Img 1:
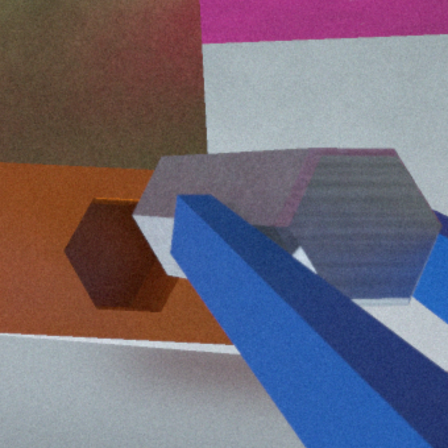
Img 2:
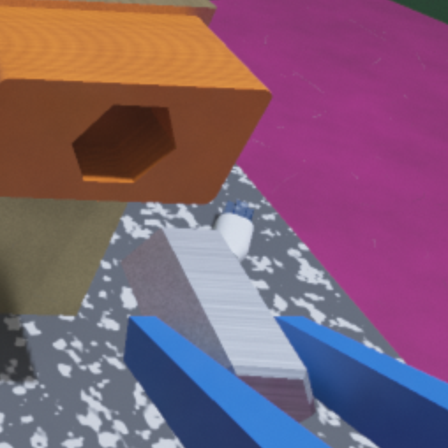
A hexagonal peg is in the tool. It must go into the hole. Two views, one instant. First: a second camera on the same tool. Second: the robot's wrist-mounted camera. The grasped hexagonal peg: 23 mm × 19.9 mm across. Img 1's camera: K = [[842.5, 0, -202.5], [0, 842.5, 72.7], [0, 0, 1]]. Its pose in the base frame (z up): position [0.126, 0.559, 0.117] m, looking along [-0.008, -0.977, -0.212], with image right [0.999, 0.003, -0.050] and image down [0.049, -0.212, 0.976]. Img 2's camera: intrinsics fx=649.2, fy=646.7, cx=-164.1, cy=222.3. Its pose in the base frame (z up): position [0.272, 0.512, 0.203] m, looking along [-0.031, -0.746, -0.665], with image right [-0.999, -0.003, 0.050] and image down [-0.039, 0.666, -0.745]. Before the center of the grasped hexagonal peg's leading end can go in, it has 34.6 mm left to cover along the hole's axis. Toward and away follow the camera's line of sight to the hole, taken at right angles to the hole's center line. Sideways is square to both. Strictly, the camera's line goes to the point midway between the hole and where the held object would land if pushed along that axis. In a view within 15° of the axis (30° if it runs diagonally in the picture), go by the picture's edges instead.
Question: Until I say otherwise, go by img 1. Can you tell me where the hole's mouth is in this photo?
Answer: [126, 254]

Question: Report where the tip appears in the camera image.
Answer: [193, 214]

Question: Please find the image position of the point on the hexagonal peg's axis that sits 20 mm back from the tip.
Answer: [267, 219]

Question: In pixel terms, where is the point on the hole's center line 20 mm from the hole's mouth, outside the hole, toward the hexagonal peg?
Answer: [167, 253]

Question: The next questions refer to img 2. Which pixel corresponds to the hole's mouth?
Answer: [124, 145]

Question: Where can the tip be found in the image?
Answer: [173, 261]

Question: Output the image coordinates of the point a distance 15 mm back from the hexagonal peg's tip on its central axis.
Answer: [197, 310]

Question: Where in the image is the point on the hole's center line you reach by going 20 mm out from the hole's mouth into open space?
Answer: [152, 196]

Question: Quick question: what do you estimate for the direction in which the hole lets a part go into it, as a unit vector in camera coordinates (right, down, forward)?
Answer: [0.00, -0.67, 0.75]

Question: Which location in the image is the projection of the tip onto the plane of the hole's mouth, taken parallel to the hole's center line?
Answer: [121, 166]

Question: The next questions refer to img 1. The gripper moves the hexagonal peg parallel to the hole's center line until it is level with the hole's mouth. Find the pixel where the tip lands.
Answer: [118, 222]

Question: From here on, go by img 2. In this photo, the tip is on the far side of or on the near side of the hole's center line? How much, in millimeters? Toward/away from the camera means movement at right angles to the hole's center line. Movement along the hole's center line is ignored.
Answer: 6.0 mm to the far side

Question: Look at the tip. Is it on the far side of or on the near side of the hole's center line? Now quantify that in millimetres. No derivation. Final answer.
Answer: 6.0 mm to the far side

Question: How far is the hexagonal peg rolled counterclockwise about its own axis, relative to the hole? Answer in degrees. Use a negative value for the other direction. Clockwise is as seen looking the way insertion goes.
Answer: 2.9

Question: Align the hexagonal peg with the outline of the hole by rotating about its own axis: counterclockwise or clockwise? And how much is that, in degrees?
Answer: 2.9 degrees clockwise

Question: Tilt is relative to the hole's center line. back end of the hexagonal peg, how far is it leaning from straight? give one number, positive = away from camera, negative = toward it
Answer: -6.9°

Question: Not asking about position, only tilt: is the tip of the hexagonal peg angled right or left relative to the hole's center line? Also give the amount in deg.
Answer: 1.1 degrees right

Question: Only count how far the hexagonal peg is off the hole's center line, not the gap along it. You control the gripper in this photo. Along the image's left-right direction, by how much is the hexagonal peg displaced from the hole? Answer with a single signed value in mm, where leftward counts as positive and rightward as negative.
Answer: +2.9 mm

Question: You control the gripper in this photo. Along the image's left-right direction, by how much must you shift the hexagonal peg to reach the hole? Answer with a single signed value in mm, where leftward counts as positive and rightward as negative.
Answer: -2.9 mm

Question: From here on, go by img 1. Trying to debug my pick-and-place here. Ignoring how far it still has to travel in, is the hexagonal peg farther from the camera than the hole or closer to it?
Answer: Closer
